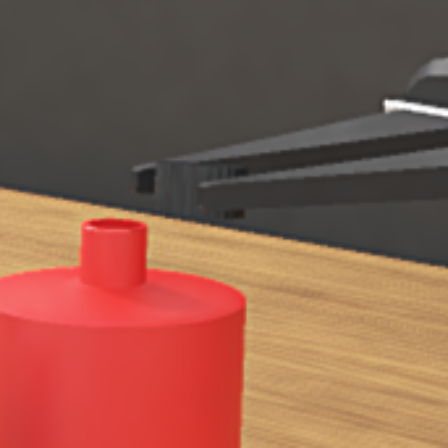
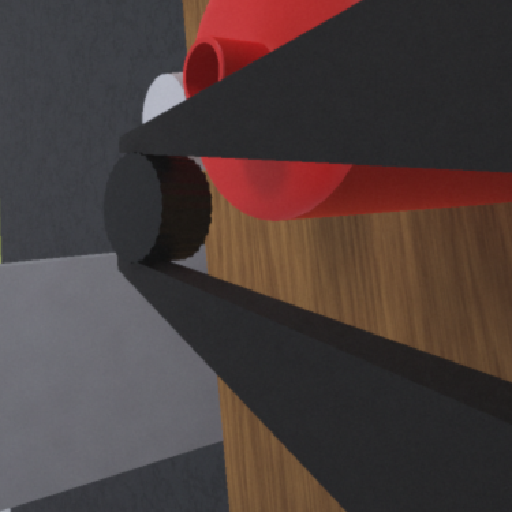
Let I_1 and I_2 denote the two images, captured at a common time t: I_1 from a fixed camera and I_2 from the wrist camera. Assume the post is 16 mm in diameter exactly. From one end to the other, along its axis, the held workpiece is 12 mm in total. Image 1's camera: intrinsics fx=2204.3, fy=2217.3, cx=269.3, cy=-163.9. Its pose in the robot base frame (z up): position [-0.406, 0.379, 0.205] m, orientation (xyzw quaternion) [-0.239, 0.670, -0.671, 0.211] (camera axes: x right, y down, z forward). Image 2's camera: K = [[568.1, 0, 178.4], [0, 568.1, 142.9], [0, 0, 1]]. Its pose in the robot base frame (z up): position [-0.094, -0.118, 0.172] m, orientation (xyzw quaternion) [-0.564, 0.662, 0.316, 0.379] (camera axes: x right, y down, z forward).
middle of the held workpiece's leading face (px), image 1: [198, 215]
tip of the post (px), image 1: [114, 224]
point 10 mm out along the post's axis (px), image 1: [116, 182]
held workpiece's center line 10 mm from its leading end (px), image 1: [201, 171]
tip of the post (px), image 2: [201, 73]
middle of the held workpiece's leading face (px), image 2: [178, 207]
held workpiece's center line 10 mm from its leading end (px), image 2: [137, 206]
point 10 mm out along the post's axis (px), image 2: [160, 70]
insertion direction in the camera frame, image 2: [0.86, 0.01, 0.51]
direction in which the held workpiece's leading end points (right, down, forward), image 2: [0.80, 0.07, 0.60]
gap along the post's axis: 6.4 mm
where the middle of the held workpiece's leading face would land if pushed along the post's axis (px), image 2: [205, 205]
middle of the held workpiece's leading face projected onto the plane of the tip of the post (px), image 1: [197, 242]
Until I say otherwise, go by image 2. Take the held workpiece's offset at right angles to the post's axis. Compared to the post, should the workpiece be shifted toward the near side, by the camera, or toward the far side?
Toward the far side, 2.1 mm.
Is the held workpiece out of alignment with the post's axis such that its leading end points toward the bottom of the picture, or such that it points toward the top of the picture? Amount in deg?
down, 4°
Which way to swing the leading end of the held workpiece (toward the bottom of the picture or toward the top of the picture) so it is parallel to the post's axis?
up
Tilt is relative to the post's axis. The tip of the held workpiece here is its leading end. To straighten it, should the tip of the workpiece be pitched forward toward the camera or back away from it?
The tip should be pitched forward toward the camera.
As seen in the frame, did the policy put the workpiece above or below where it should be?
Below
